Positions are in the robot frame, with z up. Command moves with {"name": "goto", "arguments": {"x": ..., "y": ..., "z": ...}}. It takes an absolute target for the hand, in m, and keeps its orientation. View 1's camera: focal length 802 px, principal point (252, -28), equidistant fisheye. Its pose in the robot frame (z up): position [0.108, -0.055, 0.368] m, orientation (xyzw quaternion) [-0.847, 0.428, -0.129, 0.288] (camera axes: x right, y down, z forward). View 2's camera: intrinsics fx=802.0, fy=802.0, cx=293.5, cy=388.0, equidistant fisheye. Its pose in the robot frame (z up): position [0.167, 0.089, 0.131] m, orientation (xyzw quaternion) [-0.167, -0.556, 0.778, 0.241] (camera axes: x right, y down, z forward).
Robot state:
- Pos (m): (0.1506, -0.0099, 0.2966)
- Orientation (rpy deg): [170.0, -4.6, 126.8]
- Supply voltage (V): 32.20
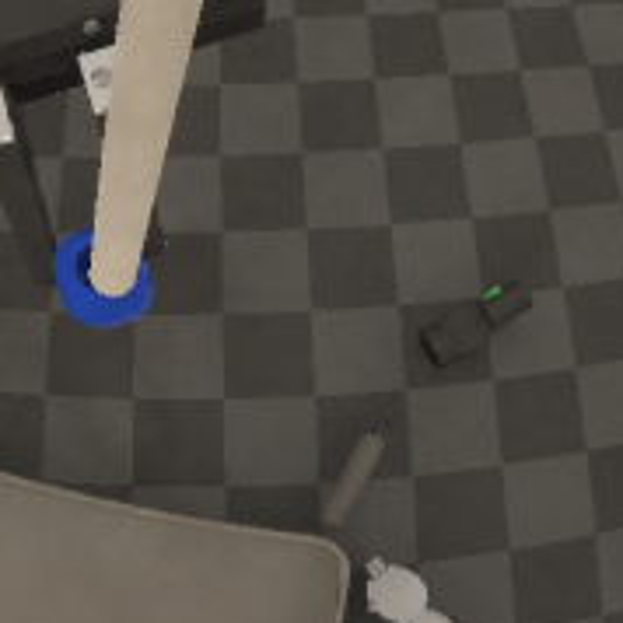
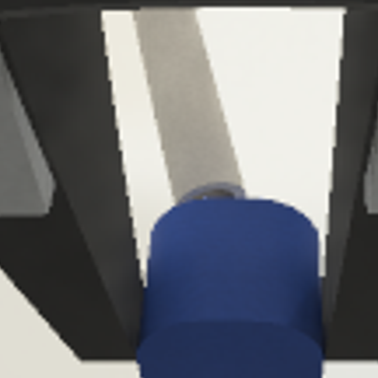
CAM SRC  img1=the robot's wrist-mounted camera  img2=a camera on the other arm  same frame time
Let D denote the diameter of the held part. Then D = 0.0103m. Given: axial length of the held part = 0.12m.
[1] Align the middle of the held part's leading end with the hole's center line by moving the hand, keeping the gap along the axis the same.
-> {"name": "goto", "arguments": {"x": 0.1503, "y": -0.0048, "z": 0.2975}}
